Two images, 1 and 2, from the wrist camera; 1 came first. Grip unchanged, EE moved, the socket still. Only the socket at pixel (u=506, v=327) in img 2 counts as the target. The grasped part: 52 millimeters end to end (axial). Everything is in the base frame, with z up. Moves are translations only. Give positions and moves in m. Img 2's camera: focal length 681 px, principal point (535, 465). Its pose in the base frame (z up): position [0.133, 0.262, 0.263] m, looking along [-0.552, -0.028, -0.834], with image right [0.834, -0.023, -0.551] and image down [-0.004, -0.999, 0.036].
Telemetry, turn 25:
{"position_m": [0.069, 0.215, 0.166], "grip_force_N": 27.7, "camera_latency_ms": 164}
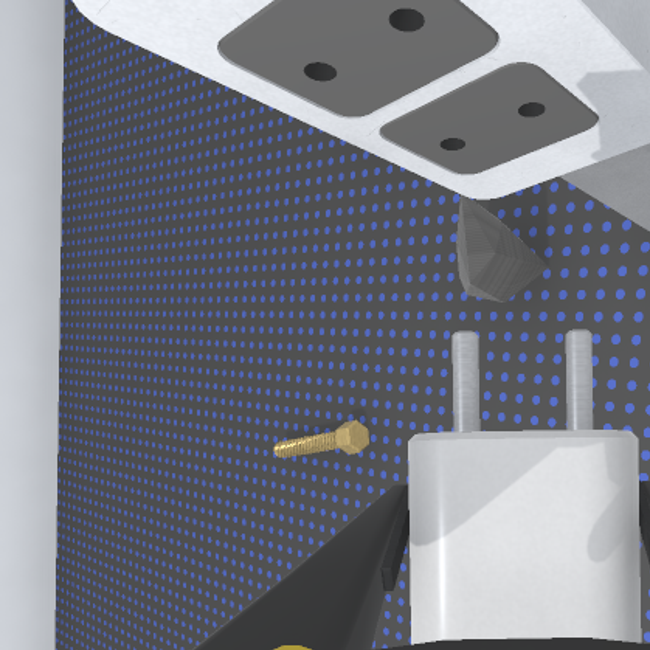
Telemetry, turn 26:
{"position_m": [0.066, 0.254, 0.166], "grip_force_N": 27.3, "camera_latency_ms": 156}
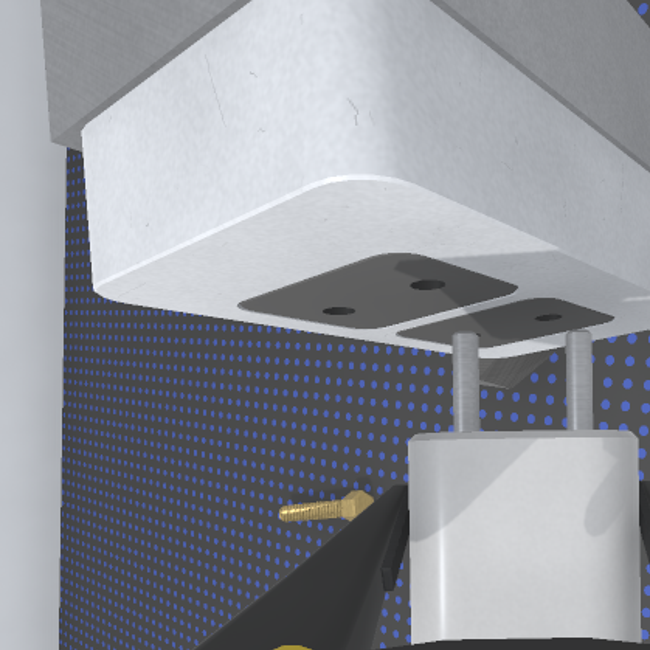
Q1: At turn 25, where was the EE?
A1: [0.069, 0.215, 0.166]

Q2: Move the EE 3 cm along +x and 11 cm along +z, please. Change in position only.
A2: [0.030, 0.000, 0.110]
